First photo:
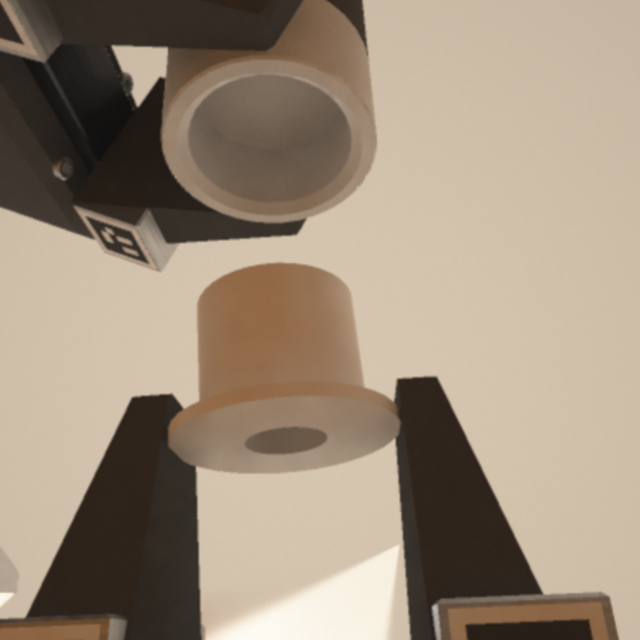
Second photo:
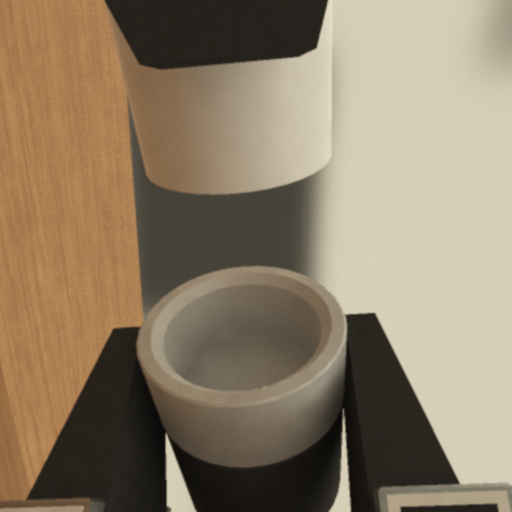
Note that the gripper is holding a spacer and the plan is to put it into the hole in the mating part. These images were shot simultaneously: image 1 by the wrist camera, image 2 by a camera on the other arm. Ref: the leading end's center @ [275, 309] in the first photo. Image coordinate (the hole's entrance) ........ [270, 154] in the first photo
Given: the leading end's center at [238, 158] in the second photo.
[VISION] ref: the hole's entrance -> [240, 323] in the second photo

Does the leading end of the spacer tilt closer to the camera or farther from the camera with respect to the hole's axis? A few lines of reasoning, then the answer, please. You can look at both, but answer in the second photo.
Leading end at [238, 158]
10 mm back along its center line: [228, 75]
If it were straight, that would be at [228, 76]
The difference has a component of 1.2 px farther from the camera
At about 2.03 px/mm, that's 1.2 / 2.03 = 0.6 mm
Its tail end leans asin(0.6 / 10) = 3° that way, so its leading end points closer to the camera
Final answer: Closer
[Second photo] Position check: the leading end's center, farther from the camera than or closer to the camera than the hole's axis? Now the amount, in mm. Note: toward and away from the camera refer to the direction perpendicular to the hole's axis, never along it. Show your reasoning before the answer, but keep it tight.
The second photo: leading end at [238, 158], hole at [240, 323]
The first photo: leading end at [275, 309], hole at [270, 154]
Let g be the gap along the axis, d the offset away from the second photo's camera, and s the offset to the right in the second photo
s ≈ 3.2 mm
In the second photo it looks 22.2 mm out along the axis: 0.77 g + 0.64 d - 0.02 s = 22.2
In the first photo it looks 0.4 mm across the axis (right is positive): 0.97 d + 0.26 s = 0.4
Solving: g = 29.3 mm, d = -0.4 mm
Final answer: Closer, 0.4 mm
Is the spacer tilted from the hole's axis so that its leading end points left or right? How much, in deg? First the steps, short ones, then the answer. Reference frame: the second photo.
Leading end at [238, 158]
10 mm back along its center line: [228, 75]
If it were straight, that would be at [228, 76]
The difference has a component of 0.9 px right
At about 8.21 px/mm, that's 0.9 / 8.21 = 0.1 mm
Its tail end leans asin(0.1 / 10) = 1° that way, so its leading end points left
Final answer: Left, 1°
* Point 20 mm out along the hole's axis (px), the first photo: [271, 248]
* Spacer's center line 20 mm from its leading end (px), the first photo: [284, 425]
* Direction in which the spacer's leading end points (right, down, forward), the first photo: [-0.10, -0.92, 0.38]
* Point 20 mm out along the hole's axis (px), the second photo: [224, 222]
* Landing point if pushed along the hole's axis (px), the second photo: [258, 322]
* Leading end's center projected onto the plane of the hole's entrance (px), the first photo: [273, 167]
